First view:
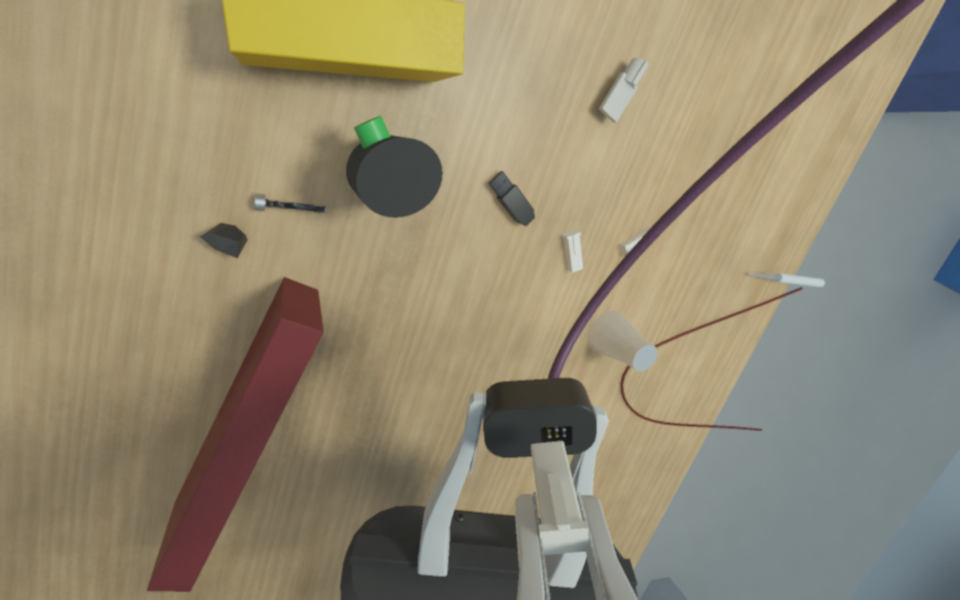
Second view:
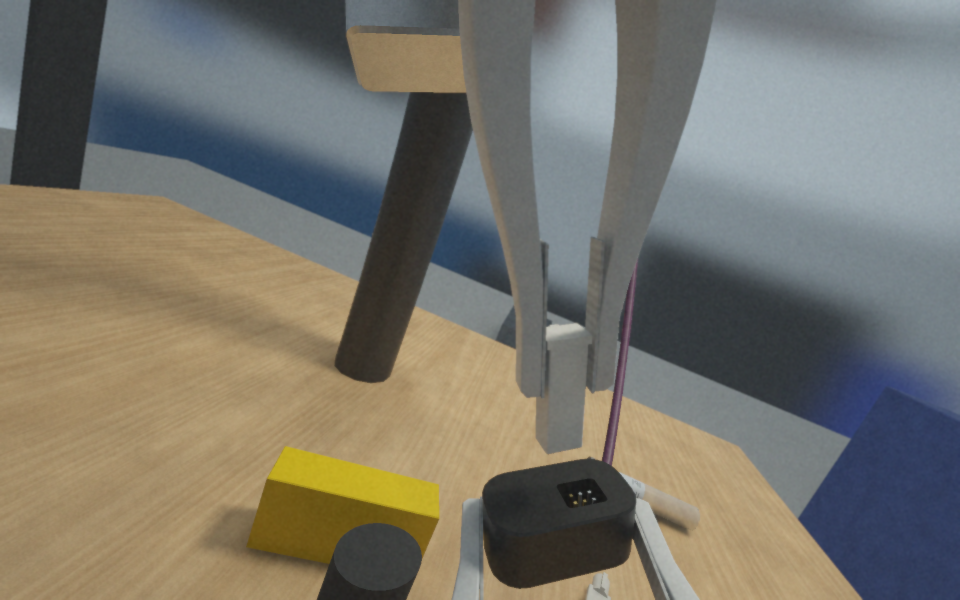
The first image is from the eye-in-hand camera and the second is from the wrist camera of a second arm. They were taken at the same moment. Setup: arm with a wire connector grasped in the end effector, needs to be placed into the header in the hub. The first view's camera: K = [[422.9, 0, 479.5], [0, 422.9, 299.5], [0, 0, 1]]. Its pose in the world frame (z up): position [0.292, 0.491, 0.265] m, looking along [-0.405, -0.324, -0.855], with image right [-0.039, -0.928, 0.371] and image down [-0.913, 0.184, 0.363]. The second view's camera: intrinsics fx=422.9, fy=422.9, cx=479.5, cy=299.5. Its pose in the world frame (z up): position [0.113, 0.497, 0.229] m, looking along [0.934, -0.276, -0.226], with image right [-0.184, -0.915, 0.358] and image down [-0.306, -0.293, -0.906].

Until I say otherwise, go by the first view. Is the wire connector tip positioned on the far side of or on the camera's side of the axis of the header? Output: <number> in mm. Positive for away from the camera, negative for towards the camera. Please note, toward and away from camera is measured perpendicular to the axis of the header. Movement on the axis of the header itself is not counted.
-5.6
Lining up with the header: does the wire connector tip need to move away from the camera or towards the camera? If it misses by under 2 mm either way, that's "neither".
away
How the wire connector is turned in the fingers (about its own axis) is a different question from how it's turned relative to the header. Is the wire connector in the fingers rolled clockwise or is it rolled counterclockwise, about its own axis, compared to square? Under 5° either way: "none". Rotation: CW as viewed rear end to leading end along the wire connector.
counterclockwise
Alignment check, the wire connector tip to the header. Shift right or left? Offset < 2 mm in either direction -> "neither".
right
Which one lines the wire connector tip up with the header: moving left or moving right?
right
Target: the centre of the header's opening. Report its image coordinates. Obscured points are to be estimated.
(556, 436)
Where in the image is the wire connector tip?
(547, 451)
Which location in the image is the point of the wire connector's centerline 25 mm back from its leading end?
(561, 524)
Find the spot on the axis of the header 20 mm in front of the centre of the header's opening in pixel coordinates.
(567, 484)
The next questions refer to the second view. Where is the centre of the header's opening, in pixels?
(581, 492)
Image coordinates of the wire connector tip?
(558, 442)
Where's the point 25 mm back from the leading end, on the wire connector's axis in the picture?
(562, 350)
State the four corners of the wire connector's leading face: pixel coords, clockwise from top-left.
(534, 437), (569, 430), (583, 447), (546, 455)
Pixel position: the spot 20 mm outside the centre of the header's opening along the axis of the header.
(585, 423)
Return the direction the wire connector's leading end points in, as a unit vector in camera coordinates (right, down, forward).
[0.02, 0.95, 0.30]
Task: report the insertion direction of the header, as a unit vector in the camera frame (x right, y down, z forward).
[0.02, 0.95, 0.30]
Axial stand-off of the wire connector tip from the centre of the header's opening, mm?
12.0 mm
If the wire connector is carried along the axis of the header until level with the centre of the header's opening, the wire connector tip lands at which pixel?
(556, 482)
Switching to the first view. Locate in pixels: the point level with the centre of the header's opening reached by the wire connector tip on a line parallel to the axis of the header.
(542, 425)
